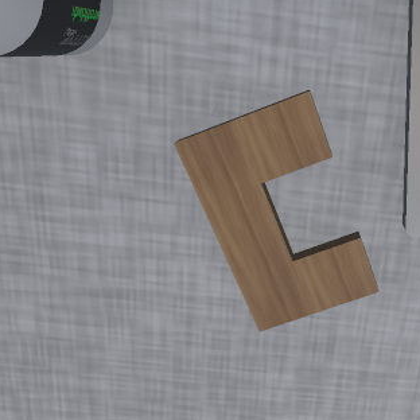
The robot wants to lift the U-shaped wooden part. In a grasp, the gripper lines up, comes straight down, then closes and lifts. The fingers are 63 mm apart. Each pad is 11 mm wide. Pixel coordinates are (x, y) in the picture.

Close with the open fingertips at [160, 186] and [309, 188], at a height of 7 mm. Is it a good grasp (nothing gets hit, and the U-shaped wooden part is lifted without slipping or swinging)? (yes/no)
yes
